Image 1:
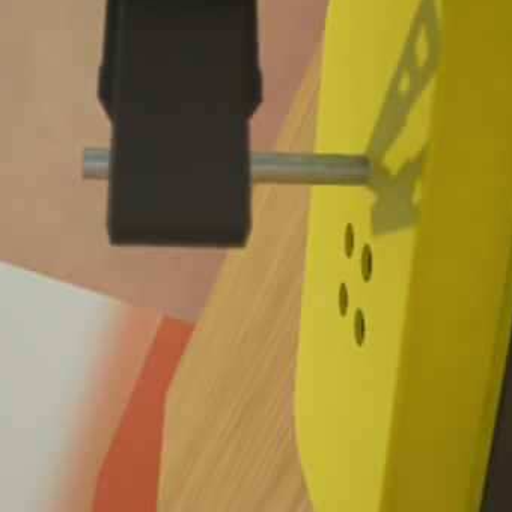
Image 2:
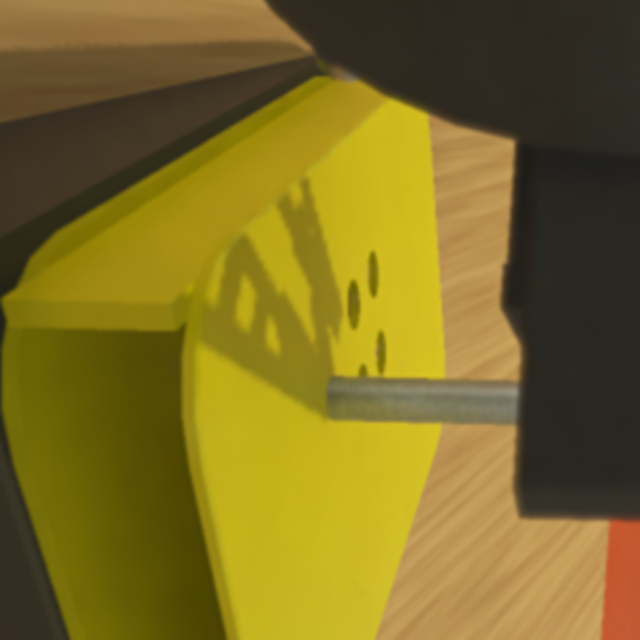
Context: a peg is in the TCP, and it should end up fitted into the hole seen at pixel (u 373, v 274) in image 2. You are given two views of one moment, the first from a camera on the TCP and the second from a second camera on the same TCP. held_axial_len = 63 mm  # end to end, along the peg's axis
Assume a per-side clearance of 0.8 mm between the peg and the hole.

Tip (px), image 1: (364, 170)
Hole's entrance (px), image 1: (359, 327)
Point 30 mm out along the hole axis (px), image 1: (227, 324)
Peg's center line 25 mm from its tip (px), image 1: (253, 167)
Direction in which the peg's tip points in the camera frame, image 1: [1.00, 0.02, 0.02]
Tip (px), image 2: (332, 398)
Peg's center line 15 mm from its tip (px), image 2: (428, 400)
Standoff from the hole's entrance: 0.1 mm
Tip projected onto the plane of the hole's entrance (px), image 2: (331, 398)
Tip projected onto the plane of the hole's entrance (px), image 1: (365, 170)

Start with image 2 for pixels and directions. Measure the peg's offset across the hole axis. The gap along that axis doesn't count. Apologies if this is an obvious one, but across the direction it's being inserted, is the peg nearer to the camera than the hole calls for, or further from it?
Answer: nearer

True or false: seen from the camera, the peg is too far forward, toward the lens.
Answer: True

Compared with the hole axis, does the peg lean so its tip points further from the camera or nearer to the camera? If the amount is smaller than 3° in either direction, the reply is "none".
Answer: none

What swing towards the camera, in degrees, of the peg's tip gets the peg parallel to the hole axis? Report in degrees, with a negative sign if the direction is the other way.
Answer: 0.0

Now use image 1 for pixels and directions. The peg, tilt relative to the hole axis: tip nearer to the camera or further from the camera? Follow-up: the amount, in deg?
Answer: 0.0°
